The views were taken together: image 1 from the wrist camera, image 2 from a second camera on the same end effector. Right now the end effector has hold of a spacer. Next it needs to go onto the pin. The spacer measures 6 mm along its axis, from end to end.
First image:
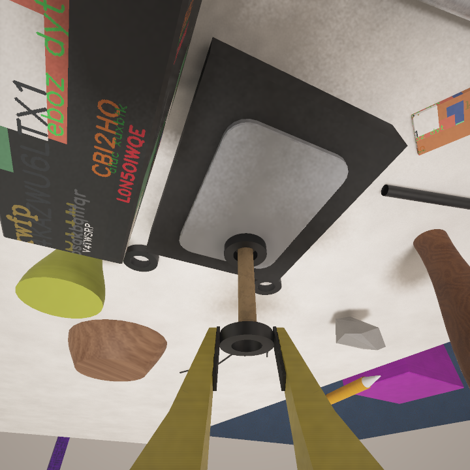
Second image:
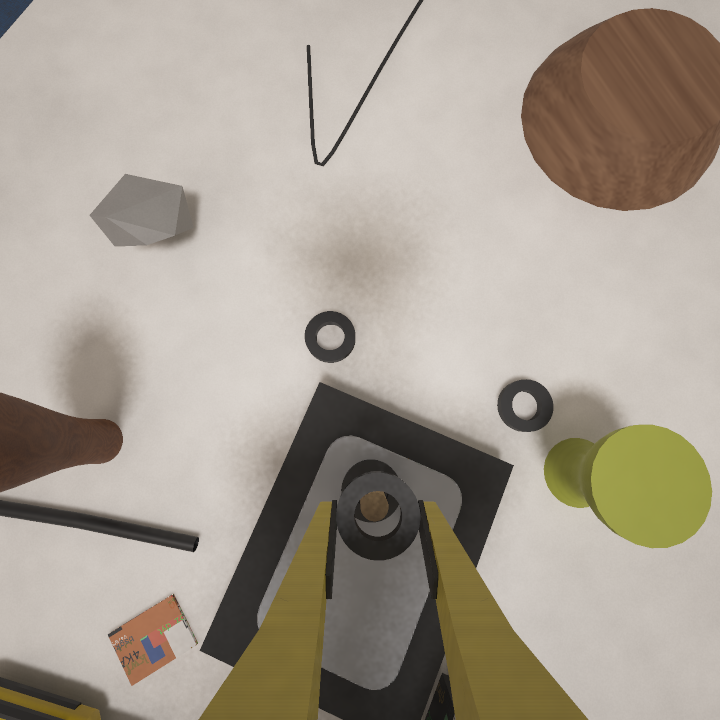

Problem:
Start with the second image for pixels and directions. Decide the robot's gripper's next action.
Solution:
It's lined up and straight, so slide it straight on.
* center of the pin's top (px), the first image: [247, 323]
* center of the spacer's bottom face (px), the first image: [246, 332]
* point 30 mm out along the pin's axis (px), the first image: [249, 391]
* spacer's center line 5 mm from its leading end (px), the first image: [246, 343]
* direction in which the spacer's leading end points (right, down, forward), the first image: [-0.01, -0.74, 0.67]
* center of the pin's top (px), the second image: [374, 506]
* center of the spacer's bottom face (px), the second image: [377, 512]
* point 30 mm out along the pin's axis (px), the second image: [378, 525]
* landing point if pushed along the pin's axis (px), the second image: [376, 509]
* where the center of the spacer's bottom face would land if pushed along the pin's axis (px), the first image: [246, 322]
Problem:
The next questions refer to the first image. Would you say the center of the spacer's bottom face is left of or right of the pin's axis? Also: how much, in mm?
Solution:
left, 0.7 mm
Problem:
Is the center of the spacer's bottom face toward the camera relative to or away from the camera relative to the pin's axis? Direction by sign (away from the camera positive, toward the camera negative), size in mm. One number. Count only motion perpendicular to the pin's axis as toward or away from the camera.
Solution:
-0.9
